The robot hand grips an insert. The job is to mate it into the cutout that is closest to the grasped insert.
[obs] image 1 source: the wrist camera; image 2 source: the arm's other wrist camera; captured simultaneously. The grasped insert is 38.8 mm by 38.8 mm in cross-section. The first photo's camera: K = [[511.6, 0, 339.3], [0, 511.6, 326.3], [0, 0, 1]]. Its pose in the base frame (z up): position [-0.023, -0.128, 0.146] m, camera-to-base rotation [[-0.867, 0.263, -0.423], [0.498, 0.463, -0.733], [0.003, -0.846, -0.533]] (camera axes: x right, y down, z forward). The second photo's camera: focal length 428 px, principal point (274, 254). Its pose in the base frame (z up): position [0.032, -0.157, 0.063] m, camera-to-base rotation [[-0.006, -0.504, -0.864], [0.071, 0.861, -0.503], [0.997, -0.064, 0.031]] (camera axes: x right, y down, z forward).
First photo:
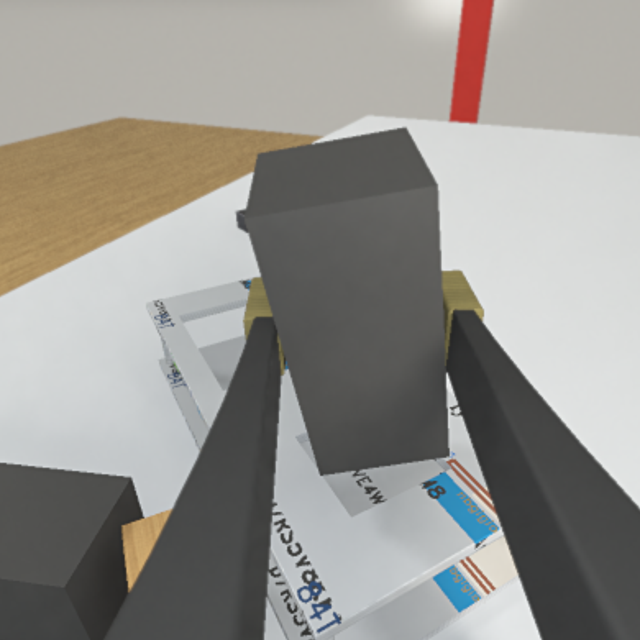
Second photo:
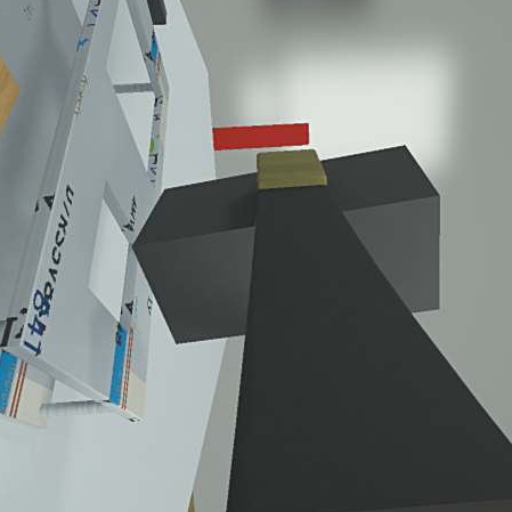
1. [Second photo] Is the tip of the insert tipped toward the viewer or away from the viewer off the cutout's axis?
away

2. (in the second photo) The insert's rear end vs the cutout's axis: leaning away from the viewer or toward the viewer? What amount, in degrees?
toward, 9 degrees

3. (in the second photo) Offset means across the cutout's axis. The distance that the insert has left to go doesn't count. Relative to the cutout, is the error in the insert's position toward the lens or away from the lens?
Toward the lens

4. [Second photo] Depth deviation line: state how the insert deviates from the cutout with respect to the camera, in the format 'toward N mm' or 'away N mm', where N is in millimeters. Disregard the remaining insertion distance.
toward 1.3 mm

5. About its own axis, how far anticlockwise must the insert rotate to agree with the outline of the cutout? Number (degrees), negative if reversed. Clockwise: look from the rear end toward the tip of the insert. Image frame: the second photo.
27

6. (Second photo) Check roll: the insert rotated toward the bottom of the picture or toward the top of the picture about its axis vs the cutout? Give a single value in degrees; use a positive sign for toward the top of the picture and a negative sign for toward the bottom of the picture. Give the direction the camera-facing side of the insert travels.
27

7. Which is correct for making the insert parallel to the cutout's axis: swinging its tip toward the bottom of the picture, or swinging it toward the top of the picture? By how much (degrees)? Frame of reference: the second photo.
up, 5 degrees

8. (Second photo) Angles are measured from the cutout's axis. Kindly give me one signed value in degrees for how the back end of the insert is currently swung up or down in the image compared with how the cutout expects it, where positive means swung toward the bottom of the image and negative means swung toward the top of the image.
-5°
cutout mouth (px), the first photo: (370, 451)
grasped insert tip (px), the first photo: (376, 417)
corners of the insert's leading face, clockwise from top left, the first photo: (317, 385), (424, 368), (449, 456), (320, 475)
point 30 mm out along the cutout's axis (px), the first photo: (374, 384)
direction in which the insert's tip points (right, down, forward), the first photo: [0.16, 0.78, 0.60]
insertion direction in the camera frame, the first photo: [0.00, 0.85, 0.53]
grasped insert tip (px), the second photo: (170, 263)
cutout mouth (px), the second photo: (118, 260)
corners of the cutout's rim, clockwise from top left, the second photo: (105, 178), (139, 242), (129, 335), (88, 287)
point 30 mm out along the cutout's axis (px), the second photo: (205, 255)
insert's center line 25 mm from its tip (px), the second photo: (240, 252)
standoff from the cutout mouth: 17.9 mm
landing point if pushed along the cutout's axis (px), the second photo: (117, 266)
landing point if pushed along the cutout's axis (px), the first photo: (374, 456)
